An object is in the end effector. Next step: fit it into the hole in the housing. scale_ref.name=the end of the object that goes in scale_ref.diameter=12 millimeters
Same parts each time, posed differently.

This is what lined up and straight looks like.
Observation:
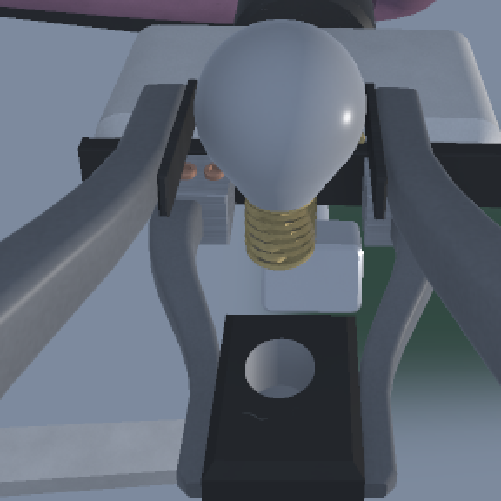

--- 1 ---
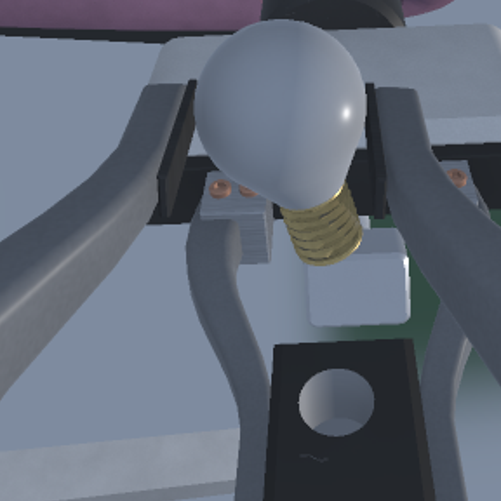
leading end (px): (329, 241)
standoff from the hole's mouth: 24.8 mm

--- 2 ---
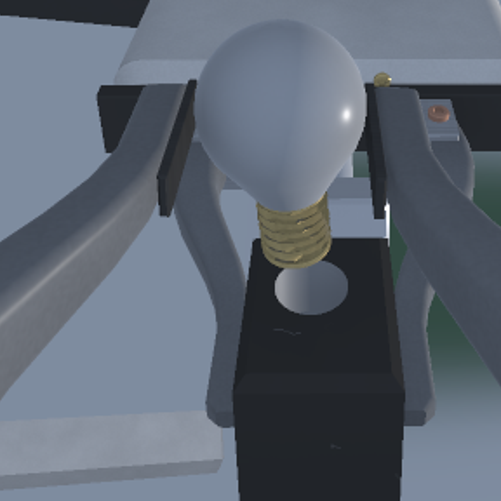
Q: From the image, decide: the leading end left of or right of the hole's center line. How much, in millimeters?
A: 2.3 mm left
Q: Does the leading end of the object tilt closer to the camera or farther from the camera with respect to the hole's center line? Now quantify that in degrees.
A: 0.3 degrees farther
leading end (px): (297, 245)
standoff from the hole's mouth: 8.6 mm

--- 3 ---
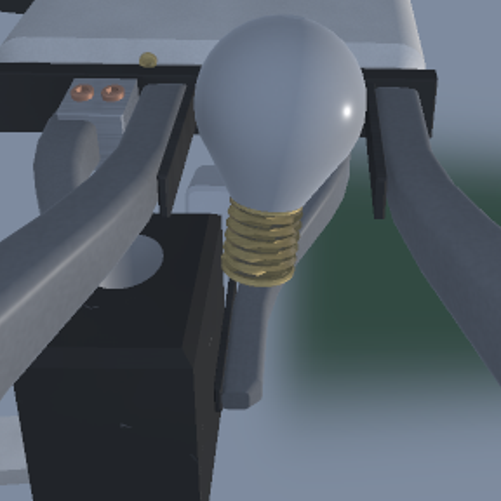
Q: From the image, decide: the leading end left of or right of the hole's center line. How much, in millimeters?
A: 21.0 mm right
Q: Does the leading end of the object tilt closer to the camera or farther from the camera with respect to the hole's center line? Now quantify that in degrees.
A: 14.7 degrees closer
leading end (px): (257, 269)
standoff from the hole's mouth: 3.4 mm

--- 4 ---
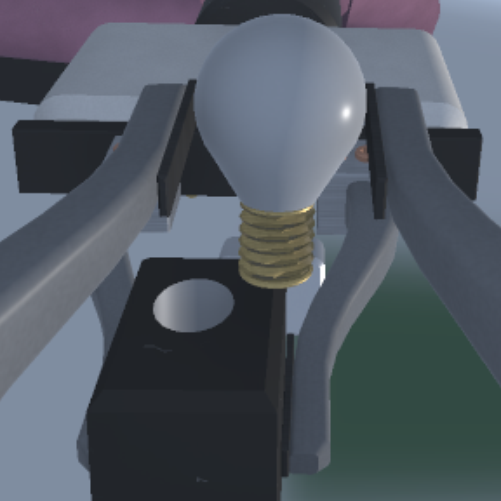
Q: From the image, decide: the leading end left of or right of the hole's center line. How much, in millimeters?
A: 12.9 mm right
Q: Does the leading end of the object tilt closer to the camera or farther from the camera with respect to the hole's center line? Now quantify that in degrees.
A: 10.5 degrees closer
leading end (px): (275, 272)
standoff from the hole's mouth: 6.8 mm

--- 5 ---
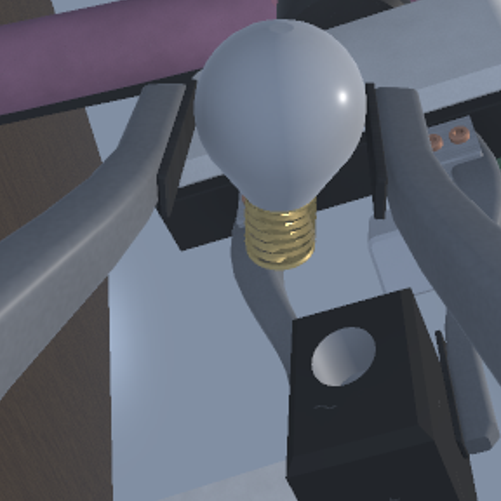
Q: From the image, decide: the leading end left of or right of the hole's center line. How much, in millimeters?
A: 2.1 mm left
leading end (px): (280, 246)
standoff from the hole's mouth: 31.9 mm

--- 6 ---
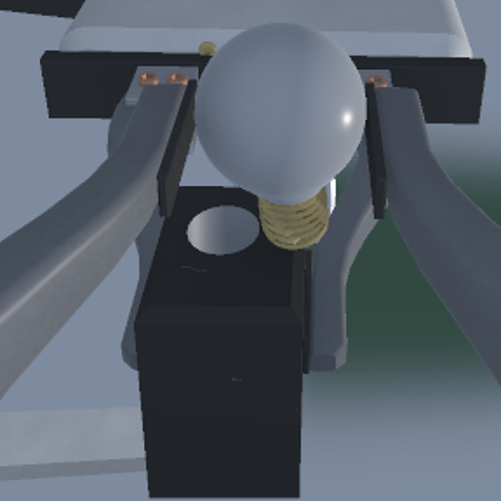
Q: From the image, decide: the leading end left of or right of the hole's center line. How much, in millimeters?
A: 12.7 mm right
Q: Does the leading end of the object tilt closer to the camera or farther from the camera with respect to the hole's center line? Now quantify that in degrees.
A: 12.1 degrees farther
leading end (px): (295, 222)
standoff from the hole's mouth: 2.1 mm

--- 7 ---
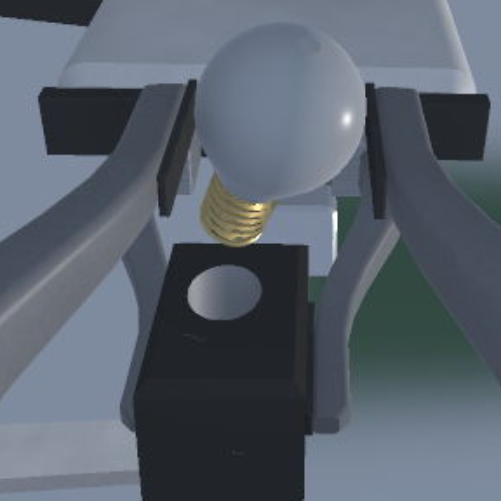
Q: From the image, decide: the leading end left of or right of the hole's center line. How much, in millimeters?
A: 1.5 mm right
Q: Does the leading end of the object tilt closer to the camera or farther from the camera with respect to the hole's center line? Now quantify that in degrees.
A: 14.0 degrees farther
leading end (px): (231, 219)
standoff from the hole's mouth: 11.4 mm
